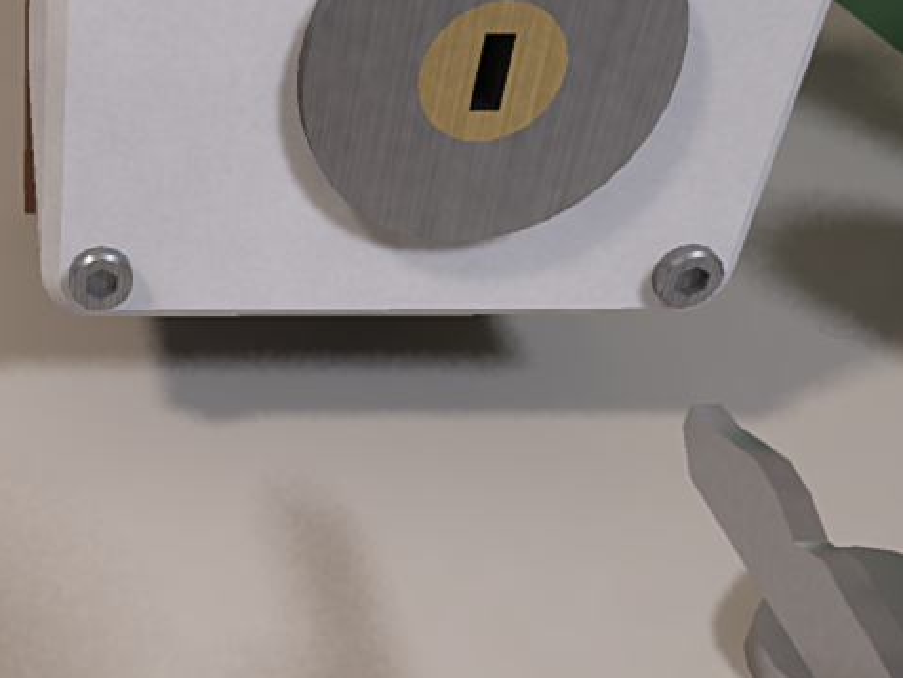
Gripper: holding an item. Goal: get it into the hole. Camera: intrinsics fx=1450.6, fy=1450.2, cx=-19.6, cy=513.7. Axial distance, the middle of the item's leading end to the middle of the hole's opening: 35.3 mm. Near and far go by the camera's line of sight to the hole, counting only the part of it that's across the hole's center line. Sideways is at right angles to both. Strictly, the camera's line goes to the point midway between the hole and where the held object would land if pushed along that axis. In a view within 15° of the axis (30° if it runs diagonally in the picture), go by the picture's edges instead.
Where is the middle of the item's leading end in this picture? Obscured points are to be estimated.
(701, 415)

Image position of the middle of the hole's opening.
(492, 72)

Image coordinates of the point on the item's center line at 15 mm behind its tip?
(796, 556)

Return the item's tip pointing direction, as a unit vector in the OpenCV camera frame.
[0.00, -0.63, 0.78]

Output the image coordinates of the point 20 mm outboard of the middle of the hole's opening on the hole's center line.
(566, 179)

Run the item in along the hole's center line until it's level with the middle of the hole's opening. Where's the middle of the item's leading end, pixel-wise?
(547, 184)

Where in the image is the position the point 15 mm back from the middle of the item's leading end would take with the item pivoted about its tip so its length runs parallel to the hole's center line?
(796, 556)

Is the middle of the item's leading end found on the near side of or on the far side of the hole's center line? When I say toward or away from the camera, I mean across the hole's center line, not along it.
Far side

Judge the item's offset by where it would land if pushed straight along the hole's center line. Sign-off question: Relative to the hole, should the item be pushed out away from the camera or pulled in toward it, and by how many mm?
In toward the camera, 12.3 mm

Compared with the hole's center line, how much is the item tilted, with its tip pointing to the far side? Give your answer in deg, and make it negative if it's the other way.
0
